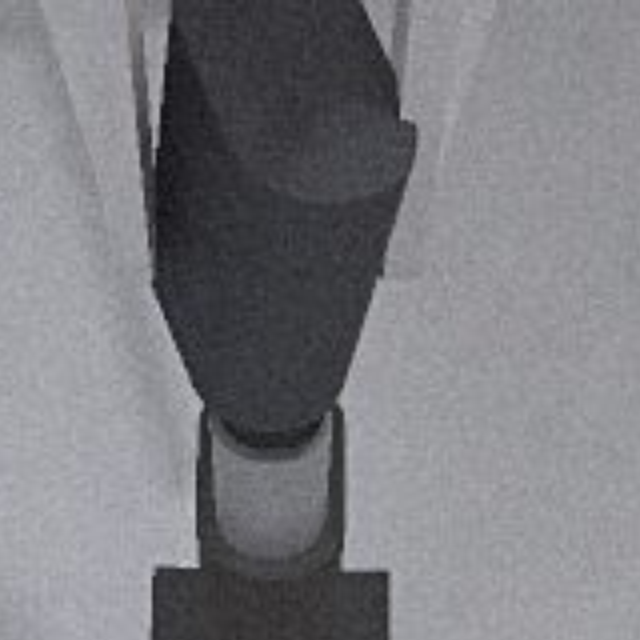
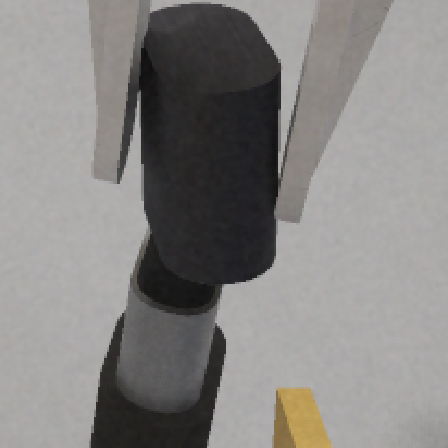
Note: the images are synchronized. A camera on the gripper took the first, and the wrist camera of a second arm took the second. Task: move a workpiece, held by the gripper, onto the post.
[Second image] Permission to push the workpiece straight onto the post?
No. Swing the workpiece's tail end 9° right, pivoting on its bottom. Roll it 22° clockwise, as seen from its tail end. Shift the workpiece 2.9 mm left. Then push it straight on.

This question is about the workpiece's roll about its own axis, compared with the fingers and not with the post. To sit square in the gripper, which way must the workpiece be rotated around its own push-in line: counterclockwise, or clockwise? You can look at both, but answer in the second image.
It must be rotated clockwise, by 21 degrees.
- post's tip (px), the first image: (272, 365)
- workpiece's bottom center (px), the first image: (245, 318)
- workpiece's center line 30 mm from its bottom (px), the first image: (291, 83)
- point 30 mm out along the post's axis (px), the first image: (274, 151)
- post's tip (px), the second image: (181, 263)
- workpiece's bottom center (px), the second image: (206, 228)
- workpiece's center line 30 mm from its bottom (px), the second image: (206, 55)
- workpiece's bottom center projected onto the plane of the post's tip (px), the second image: (199, 267)
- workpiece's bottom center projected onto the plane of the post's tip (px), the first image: (246, 364)

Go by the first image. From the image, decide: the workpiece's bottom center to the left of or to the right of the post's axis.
left

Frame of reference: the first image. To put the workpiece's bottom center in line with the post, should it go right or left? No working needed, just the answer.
right
